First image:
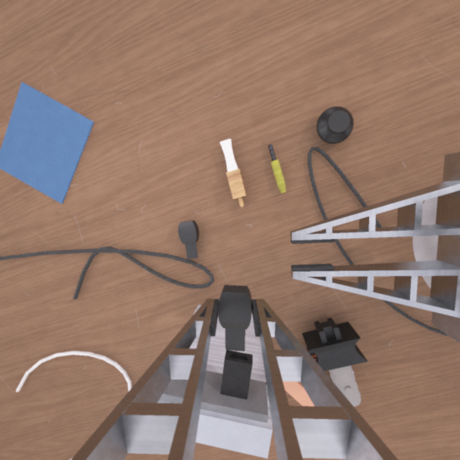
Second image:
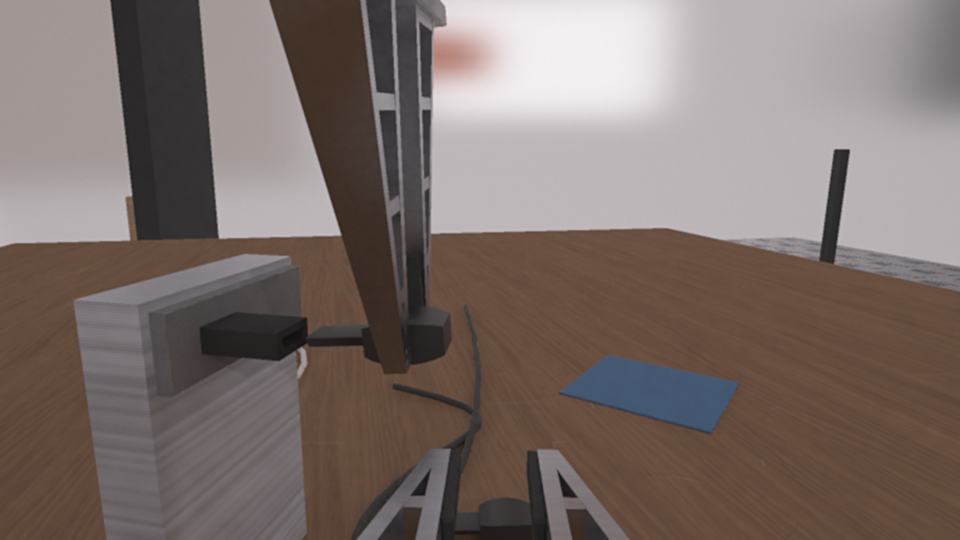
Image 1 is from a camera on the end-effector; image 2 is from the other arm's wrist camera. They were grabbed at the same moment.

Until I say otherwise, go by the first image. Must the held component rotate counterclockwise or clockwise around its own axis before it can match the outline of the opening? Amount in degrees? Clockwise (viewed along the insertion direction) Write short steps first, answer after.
Across its tip, its midline runs from [226, 348] to [244, 349]
Matched to the opening, that would run from [226, 347] to [244, 349]
So it's rolled about 0°
So: 0 degrees

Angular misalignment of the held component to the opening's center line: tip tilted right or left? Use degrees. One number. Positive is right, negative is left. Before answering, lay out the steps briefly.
Tip at [235, 348]
30 mm back along its center line: [235, 297]
If it were straight, that would be at [242, 296]
The difference has a component of 6.7 px left
At about 1.98 px/mm, that's 6.7 / 1.98 = 3.4 mm
Its back end leans asin(3.4 / 30) = 7° that way, so its tip points right
So: +7

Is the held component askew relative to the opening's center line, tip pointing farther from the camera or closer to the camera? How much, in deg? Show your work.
If it were straight, the held component would be seen about 53° from end-on
It's seen about 49° from end-on
Its back end leans 53 - 49 = 4° closer to the camera, so its tip points farther from the camera
So: Farther, 4 degrees
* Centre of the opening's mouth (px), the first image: [238, 356]
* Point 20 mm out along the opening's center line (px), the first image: [243, 322]
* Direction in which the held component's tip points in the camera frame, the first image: [0.00, 0.98, 0.21]
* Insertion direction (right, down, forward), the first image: [-0.12, 0.98, 0.15]
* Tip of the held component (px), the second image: [313, 337]
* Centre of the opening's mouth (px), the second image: [293, 338]
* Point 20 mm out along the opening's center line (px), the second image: [367, 344]
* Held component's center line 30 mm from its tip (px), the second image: [429, 333]
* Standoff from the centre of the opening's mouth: 4.3 mm
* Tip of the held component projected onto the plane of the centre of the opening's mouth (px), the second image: [298, 335]
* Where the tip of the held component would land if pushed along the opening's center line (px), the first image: [234, 355]

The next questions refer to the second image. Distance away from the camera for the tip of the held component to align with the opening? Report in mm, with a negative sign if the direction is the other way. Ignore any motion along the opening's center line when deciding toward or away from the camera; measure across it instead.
-2.3

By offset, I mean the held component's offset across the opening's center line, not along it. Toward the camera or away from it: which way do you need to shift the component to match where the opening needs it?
Toward
